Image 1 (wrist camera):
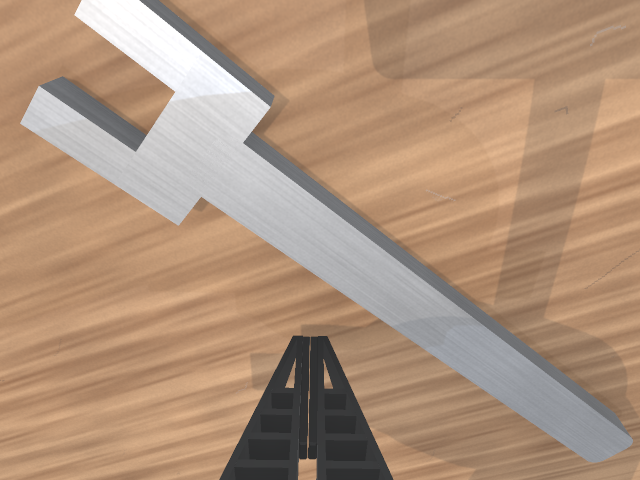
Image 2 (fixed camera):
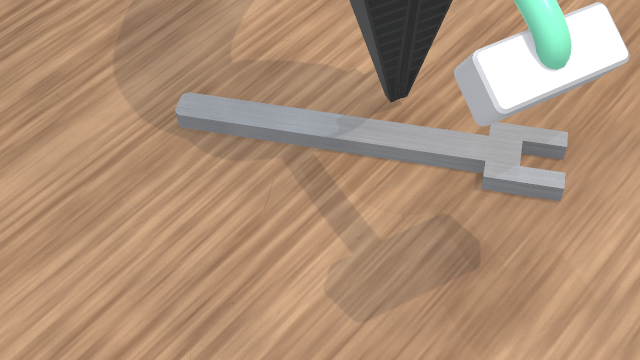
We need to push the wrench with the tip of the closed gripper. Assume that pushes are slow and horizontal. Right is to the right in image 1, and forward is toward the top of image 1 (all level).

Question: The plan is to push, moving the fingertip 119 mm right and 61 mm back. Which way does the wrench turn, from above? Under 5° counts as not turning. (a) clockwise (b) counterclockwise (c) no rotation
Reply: c

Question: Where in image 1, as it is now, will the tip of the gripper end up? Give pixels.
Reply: [607, 455]

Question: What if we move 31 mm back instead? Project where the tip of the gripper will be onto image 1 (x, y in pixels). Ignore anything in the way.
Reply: [311, 406]

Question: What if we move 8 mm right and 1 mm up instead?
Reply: [333, 345]

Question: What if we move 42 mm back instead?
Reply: [311, 426]

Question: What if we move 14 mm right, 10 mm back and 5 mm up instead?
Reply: [353, 376]
